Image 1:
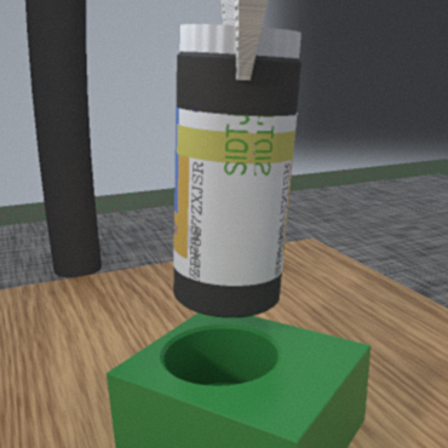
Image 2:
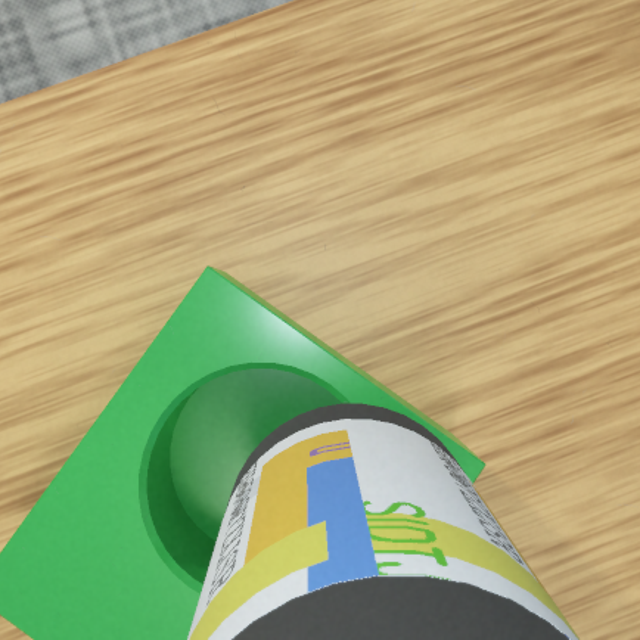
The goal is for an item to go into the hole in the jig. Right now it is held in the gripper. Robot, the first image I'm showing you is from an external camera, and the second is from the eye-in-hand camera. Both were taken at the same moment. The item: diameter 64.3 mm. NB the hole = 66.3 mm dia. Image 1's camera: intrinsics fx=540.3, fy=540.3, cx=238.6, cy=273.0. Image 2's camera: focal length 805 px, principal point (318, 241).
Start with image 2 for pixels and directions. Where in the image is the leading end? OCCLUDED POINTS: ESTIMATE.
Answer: (350, 525)
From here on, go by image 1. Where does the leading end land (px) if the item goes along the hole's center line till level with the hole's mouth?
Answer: (227, 331)
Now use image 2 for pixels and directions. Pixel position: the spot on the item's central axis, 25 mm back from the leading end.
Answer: (356, 564)
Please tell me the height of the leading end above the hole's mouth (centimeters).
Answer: 2.42
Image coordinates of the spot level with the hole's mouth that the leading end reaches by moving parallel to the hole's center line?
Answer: (345, 502)
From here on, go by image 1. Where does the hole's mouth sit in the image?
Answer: (221, 351)
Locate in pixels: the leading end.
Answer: (226, 295)
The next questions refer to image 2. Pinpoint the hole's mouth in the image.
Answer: (260, 484)
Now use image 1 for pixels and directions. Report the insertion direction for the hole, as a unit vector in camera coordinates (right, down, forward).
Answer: [0.02, 0.93, 0.37]
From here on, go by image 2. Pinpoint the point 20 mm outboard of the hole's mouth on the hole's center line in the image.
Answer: (256, 501)
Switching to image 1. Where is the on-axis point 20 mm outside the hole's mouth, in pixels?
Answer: (220, 320)
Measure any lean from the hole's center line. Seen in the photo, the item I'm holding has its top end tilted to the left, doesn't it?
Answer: No
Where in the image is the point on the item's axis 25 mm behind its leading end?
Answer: (228, 257)
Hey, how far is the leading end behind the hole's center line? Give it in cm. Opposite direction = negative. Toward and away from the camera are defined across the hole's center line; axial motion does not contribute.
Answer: 2.49
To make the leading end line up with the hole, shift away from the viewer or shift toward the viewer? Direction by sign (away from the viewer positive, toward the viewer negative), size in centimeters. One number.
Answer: -2.49
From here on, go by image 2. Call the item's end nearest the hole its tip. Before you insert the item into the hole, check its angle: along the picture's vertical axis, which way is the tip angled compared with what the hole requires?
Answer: Up
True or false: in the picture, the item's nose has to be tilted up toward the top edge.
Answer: False
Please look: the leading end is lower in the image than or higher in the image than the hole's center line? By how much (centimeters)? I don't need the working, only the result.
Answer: 0.51 cm lower
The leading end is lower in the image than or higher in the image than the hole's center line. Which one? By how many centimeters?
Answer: 0.51 cm lower
